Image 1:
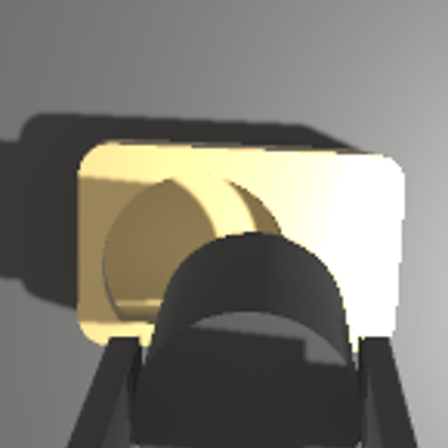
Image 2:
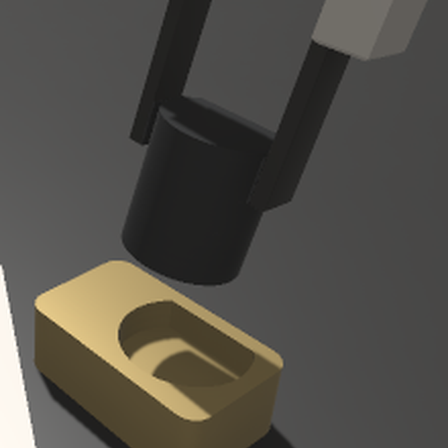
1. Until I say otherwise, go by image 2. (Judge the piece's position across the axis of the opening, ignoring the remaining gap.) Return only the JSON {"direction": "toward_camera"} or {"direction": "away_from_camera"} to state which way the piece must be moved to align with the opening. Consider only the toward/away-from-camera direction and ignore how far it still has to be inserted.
{"direction": "toward_camera"}

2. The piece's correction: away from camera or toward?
Toward the camera.

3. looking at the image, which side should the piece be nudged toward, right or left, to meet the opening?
right

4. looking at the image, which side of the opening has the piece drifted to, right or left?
left

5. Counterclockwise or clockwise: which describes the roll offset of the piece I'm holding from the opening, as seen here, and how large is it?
Counterclockwise, 3°.

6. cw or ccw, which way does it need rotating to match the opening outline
cw

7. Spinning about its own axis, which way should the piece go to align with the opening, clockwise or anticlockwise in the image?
It should go clockwise.

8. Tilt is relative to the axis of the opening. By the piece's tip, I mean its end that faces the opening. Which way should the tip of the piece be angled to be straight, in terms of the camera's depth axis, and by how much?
Away from the camera, 4°

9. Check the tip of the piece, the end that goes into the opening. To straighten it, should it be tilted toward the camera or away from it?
Away from it

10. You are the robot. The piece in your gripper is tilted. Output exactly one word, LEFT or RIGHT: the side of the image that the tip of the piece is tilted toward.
LEFT
